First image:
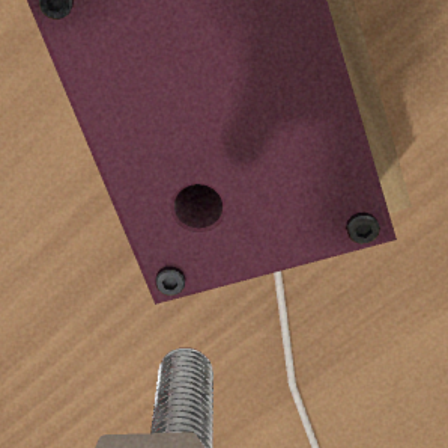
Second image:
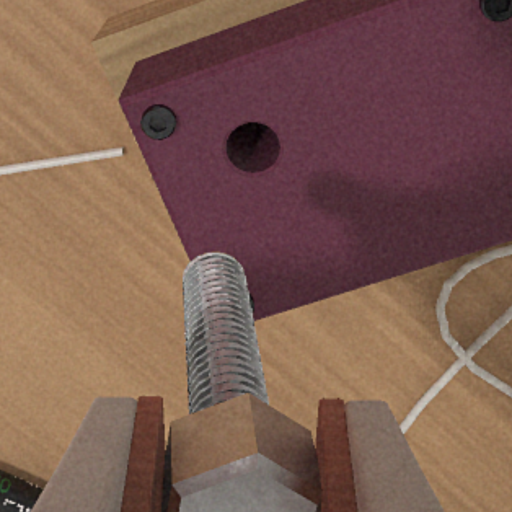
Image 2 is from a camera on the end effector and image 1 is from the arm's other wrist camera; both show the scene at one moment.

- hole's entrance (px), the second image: (253, 149)
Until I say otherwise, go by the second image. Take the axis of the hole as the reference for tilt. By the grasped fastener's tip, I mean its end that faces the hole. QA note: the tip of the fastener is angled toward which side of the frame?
Left
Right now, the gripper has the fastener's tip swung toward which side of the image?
Left
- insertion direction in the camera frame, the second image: [0.00, -0.34, 0.94]
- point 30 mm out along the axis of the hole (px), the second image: (254, 231)
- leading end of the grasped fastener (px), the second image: (213, 278)
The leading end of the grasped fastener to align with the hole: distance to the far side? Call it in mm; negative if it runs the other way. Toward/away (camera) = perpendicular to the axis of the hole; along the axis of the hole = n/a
0.4
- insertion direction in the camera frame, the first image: [0.12, -0.37, 0.92]
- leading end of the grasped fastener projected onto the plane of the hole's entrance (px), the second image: (224, 146)
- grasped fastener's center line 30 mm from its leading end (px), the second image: (234, 456)
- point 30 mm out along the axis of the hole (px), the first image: (193, 291)
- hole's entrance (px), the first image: (198, 207)
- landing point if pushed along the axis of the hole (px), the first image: (194, 230)
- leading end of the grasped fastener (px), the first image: (186, 370)
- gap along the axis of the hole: 43.2 mm
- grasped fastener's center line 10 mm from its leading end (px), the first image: (183, 412)
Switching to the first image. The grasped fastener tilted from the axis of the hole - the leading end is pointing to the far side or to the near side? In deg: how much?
far side, 5.9 degrees
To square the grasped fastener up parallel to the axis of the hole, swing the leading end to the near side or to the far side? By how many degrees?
near side, 5.9 degrees
